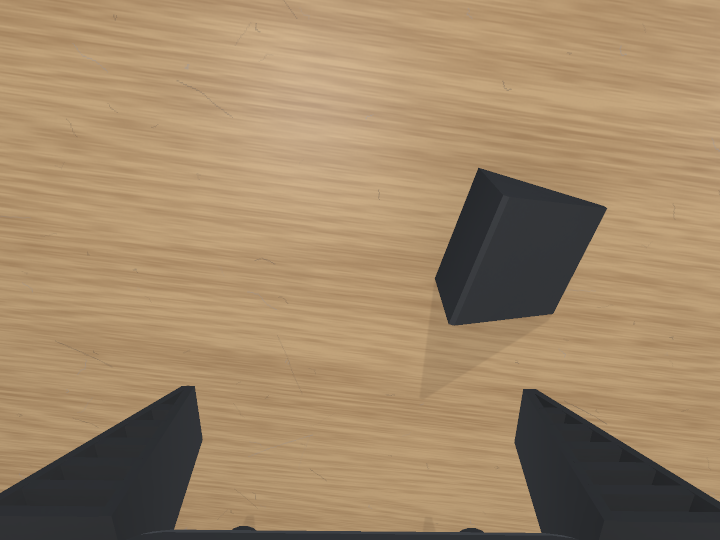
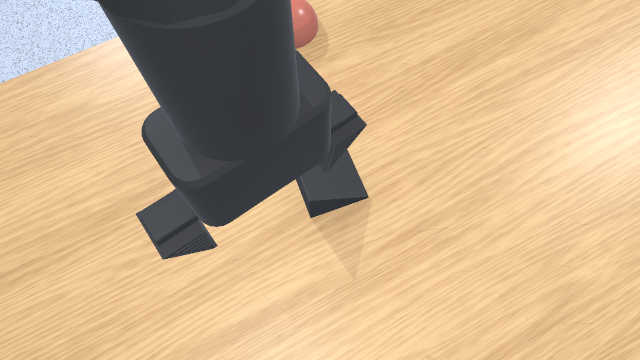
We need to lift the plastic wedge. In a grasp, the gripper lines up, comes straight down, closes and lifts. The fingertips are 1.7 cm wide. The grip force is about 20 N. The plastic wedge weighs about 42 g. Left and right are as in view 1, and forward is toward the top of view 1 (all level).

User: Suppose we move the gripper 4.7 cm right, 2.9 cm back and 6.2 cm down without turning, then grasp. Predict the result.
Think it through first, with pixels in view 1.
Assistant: Open fingertips: (380, 366) and (588, 368)
Their height above the table: 2.1 cm
Way in: clear.
Between the pads: nothing. They close 1.3 cm to the side of it.
Answer: The fingers miss it, and close on air.

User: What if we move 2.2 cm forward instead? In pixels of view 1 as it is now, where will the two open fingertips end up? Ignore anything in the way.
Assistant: (186, 338) and (530, 341)

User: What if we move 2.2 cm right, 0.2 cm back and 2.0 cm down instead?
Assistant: (296, 373) and (575, 376)

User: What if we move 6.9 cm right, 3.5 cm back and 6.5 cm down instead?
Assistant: (434, 374) and (637, 375)

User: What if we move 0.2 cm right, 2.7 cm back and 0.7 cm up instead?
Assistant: (211, 518) and (520, 521)

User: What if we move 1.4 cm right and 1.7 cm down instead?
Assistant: (267, 372) and (552, 374)
